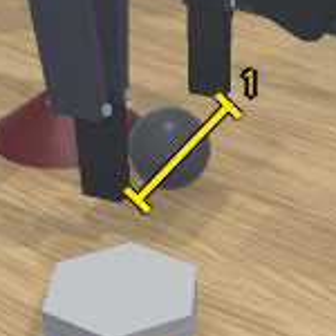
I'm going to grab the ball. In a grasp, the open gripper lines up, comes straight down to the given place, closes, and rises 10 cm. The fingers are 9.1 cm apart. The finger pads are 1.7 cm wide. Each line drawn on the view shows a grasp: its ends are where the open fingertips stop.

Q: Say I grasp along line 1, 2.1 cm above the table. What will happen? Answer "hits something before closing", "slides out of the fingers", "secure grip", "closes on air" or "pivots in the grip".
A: secure grip
